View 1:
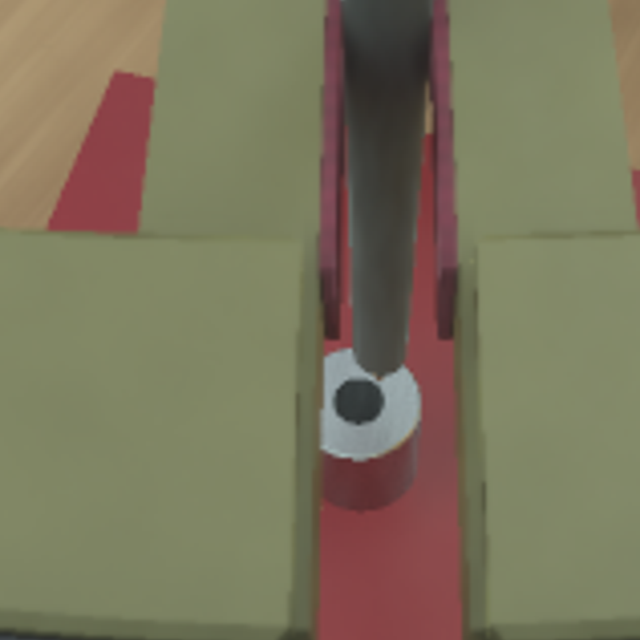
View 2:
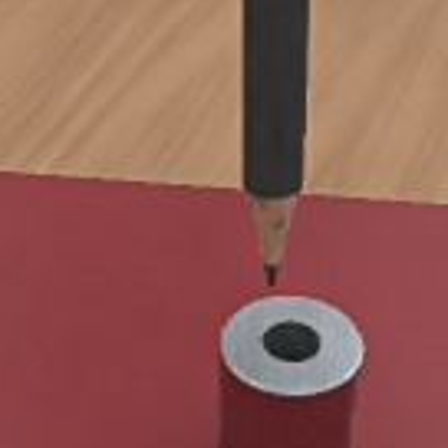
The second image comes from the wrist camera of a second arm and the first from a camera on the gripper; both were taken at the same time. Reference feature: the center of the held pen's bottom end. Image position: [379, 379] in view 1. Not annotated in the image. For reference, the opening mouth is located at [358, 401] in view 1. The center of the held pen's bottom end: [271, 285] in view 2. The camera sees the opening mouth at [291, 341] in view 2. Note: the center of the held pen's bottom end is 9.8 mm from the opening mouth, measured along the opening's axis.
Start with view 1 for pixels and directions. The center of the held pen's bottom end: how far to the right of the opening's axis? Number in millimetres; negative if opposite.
3.2

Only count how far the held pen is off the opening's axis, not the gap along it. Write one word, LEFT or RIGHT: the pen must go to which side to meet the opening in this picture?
LEFT

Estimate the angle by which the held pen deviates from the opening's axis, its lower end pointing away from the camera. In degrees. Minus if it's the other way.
7.5

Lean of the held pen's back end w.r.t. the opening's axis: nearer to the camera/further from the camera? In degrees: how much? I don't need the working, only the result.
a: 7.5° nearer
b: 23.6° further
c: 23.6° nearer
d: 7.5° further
a

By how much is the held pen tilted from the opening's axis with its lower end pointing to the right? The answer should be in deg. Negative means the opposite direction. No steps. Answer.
-0.5
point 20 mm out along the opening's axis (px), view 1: [355, 348]
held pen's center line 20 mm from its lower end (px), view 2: [273, 143]
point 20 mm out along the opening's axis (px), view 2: [302, 222]
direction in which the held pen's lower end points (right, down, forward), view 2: [0.01, 0.76, 0.64]
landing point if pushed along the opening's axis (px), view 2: [267, 340]
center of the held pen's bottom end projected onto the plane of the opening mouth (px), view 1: [379, 404]

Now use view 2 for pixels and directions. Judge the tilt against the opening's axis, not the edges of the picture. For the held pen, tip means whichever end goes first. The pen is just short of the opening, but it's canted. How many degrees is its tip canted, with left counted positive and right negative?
-2.4°

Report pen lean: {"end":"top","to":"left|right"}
{"end":"top","to":"left"}
